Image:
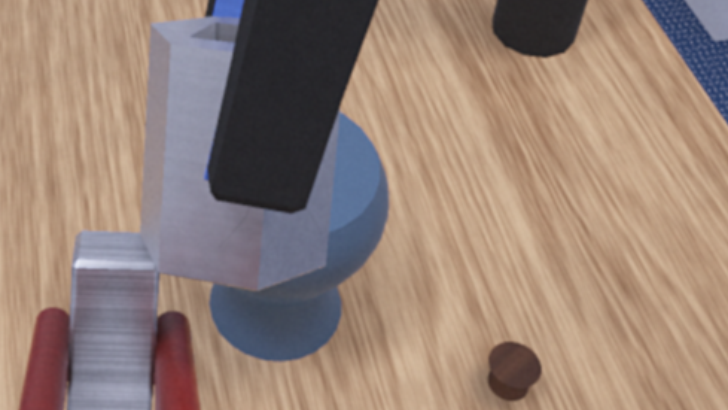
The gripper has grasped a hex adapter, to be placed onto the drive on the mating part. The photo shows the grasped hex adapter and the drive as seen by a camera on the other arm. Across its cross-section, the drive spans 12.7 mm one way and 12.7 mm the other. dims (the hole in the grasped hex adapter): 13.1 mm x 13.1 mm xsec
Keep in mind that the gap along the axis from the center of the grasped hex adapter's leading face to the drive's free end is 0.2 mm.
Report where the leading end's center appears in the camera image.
[230, 250]
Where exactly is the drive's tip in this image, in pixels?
[116, 245]
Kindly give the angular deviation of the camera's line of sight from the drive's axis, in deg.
67°
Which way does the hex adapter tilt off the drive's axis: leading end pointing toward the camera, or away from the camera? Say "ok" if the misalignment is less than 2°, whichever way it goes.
ok
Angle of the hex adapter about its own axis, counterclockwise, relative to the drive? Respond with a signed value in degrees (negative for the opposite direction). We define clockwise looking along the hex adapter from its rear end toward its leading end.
-20
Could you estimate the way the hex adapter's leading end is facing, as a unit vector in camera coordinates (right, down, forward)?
[-0.06, 0.97, 0.23]
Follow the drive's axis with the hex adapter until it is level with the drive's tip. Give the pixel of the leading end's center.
[230, 251]
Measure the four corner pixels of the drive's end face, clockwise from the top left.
[81, 230], [152, 232], [154, 261], [78, 258]
